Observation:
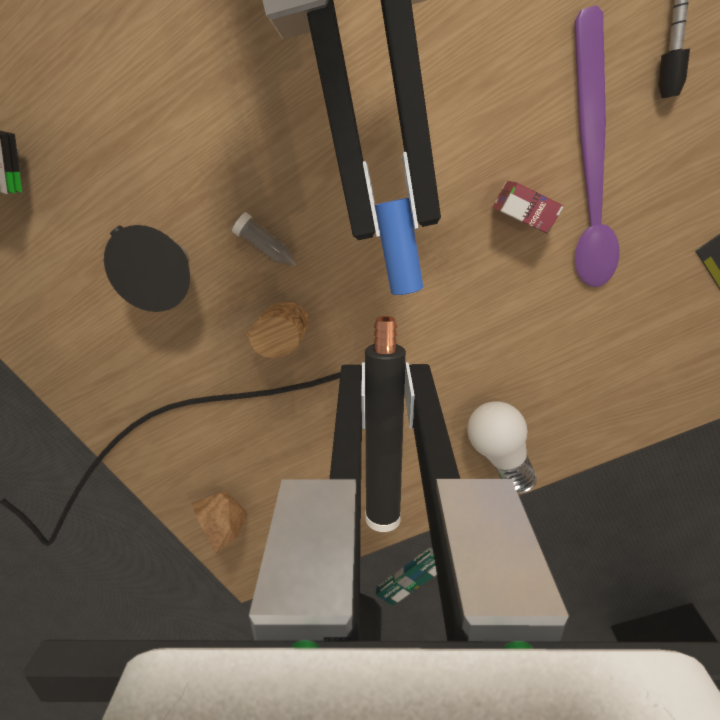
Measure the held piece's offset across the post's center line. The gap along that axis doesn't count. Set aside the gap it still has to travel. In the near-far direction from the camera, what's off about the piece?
It's too far from the camera.
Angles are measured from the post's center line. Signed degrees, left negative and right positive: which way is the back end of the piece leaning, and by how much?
-11°
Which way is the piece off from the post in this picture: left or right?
right
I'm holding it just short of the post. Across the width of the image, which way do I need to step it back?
To the left.
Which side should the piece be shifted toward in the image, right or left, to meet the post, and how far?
Left, 7.5 mm
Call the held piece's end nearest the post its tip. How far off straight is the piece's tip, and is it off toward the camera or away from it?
3°, toward the camera
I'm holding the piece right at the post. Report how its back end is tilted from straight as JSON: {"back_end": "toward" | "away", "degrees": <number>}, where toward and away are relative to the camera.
{"back_end": "away", "degrees": 3}
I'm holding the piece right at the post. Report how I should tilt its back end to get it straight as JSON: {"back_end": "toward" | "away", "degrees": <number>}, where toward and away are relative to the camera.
{"back_end": "toward", "degrees": 3}
